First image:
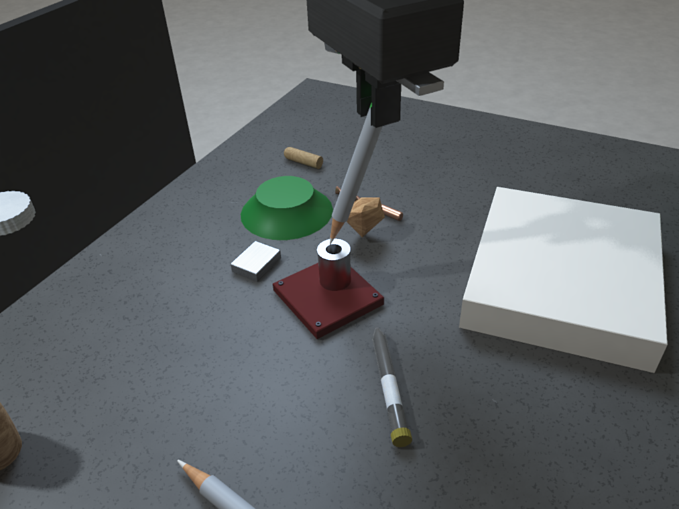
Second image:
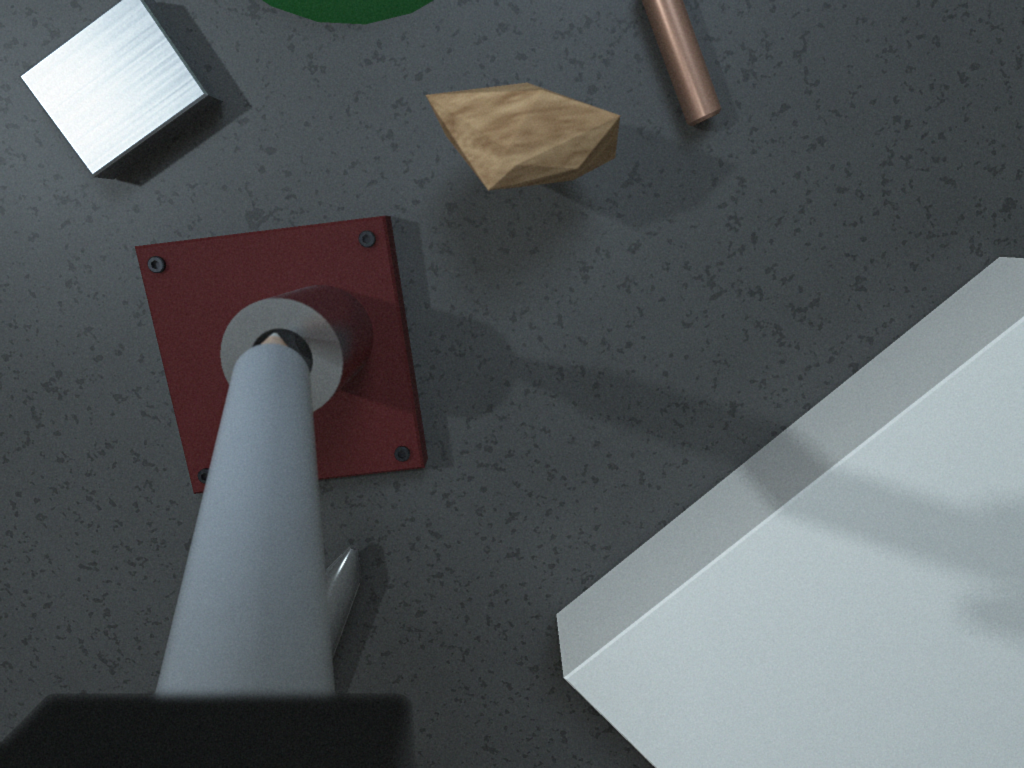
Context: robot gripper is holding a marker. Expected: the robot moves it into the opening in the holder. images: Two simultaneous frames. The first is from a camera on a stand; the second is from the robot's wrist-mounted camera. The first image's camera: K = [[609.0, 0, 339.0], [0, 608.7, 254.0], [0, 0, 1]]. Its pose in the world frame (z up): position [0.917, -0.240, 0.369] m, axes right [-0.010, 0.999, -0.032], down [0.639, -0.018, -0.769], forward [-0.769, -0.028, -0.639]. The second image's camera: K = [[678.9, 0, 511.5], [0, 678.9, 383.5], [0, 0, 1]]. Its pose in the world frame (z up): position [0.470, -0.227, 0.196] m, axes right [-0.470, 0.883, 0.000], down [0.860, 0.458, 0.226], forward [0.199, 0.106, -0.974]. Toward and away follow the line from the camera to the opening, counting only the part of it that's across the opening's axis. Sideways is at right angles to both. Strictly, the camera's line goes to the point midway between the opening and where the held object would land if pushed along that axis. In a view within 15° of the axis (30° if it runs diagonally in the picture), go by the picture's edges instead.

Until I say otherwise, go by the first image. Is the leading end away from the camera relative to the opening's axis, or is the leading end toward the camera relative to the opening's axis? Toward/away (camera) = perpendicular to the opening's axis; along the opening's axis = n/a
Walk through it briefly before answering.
The first image: leading end at (330, 244), opening at (333, 249)
The second image: leading end at (275, 335), opening at (281, 359)
Let g be the gap along the axis, d the offset away from the first image's camera, and s the offset to the right in the first image
s ≈ -2.8 mm
In the first image it looks 4.4 mm out along the axis: 0.78 g + 0.63 d = 4.4
In the second image it looks -1.6 mm out along the axis: 0.37 g - 0.76 d - 0.54 s = -1.6
Solving: g = 1.7 mm, d = 4.9 mm
So: Away
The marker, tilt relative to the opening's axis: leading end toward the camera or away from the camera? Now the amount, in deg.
Toward, 1°
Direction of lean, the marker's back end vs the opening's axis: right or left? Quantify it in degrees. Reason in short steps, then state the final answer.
Leading end at (330, 244)
50 mm back along its center line: (347, 196)
If it were straight, that would be at (327, 194)
The difference has a component of 20.0 px right
At about 1.26 px/mm, that's 20.0 / 1.26 = 15.9 mm
Its back end leans asin(15.9 / 50) = 19° that way, so its leading end points left
So: Right, 19°
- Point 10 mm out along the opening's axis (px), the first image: (333, 239)
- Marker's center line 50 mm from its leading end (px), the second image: (268, 423)
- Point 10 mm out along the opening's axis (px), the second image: (266, 368)
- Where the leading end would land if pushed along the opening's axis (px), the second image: (277, 334)
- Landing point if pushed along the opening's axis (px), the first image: (330, 245)
